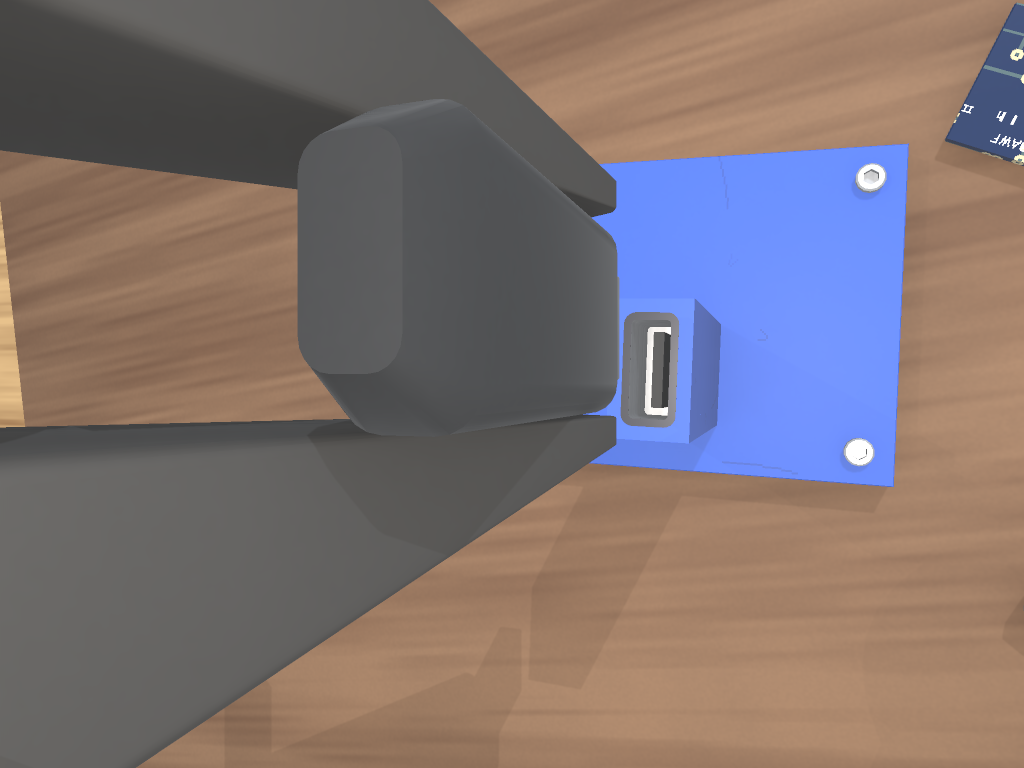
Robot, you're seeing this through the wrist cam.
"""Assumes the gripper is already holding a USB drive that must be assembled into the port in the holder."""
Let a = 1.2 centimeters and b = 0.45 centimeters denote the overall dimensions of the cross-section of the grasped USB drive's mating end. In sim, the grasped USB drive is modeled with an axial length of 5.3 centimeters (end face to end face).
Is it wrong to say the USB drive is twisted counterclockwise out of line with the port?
No
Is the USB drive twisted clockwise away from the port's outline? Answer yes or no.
No
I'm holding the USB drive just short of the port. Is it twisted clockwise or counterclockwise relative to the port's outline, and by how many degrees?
Counterclockwise, 2 degrees.
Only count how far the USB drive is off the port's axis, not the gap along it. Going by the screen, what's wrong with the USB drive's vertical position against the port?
It's high
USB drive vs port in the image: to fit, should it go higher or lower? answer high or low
low
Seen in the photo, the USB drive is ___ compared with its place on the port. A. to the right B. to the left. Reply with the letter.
B
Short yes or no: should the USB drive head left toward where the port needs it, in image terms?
No
